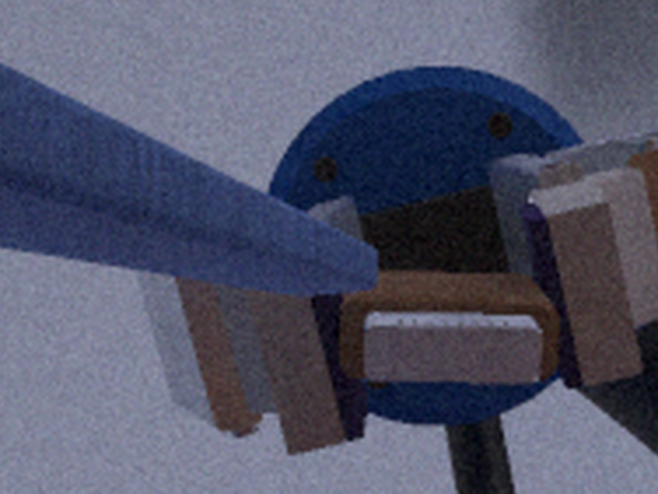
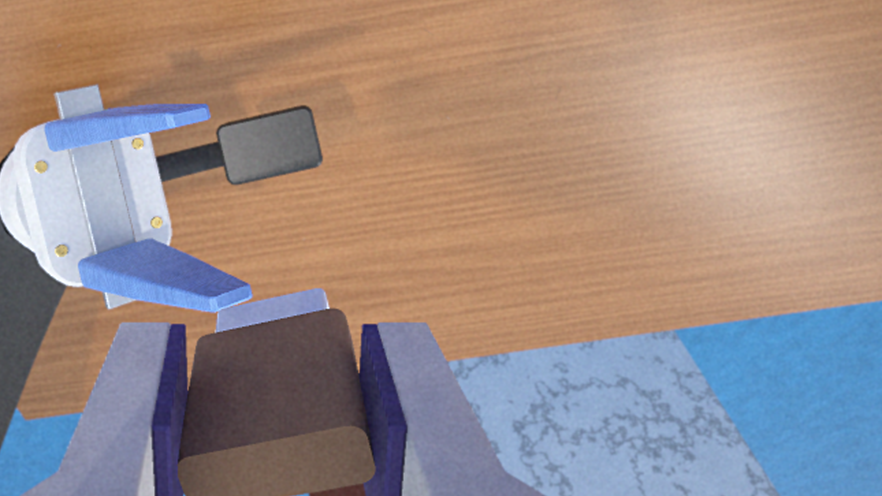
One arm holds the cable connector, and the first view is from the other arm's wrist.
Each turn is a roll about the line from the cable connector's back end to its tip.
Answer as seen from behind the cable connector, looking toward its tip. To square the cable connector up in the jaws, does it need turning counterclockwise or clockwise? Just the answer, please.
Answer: clockwise

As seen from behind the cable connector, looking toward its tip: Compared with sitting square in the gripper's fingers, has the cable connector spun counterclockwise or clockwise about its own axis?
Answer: counterclockwise
